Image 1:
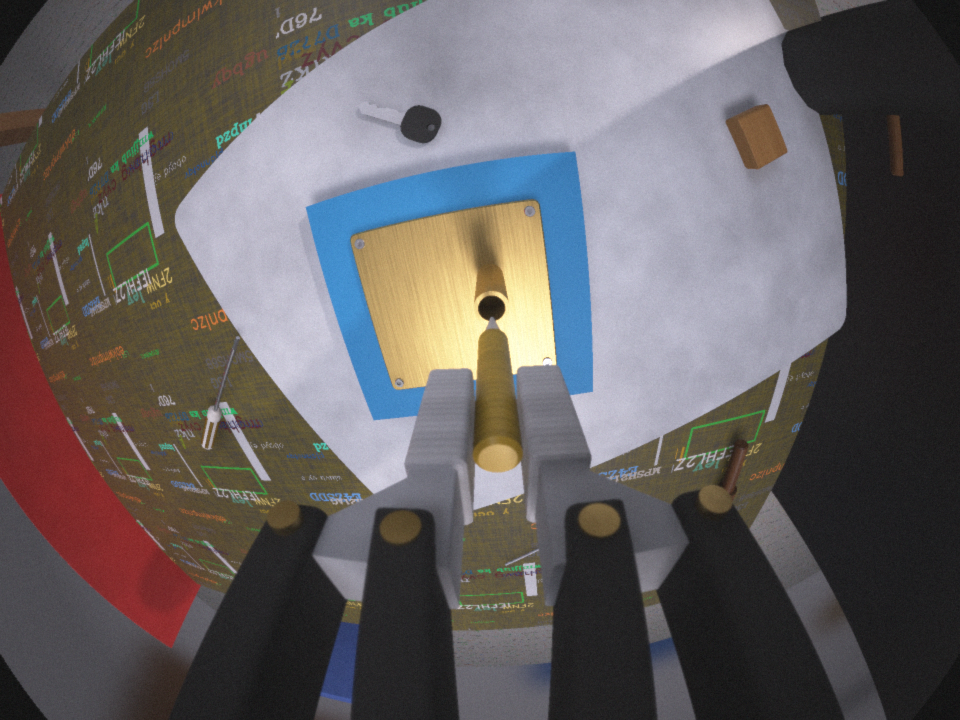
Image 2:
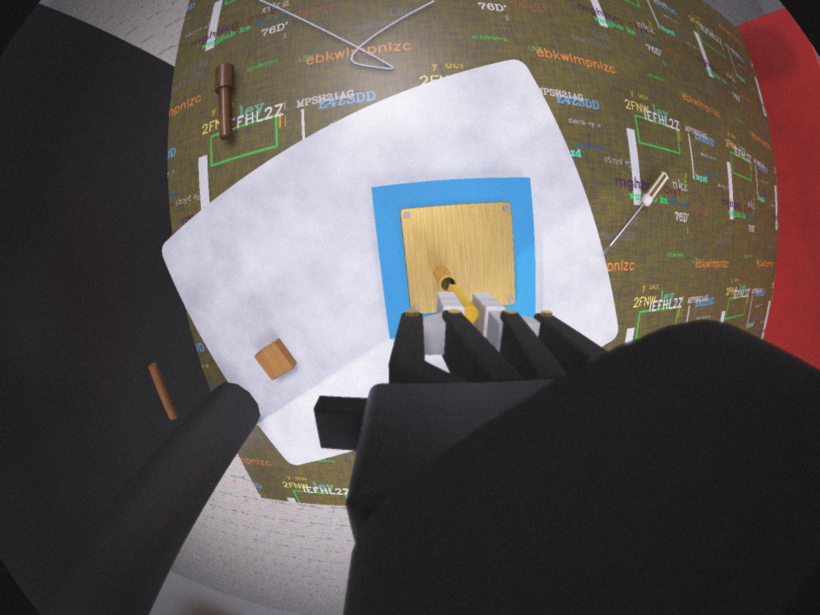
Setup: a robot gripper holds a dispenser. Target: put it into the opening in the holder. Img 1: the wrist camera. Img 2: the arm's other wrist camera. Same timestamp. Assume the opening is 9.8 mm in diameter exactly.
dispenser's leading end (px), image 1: [492, 318]
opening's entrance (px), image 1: [491, 308]
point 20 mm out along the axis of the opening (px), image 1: [492, 329]
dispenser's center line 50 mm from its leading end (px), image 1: [495, 403]
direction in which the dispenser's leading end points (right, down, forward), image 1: [0.02, -0.46, 0.89]
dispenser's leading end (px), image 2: [449, 285]
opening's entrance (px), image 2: [448, 284]
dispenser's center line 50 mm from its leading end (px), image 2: [463, 305]
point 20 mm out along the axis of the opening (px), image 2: [452, 290]
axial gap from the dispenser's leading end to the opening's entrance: 7.7 mm
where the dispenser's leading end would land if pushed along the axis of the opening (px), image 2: [448, 282]
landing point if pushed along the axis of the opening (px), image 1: [491, 311]

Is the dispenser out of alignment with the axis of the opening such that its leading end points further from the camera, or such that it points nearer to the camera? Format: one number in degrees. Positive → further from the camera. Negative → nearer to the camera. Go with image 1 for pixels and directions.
-0.1
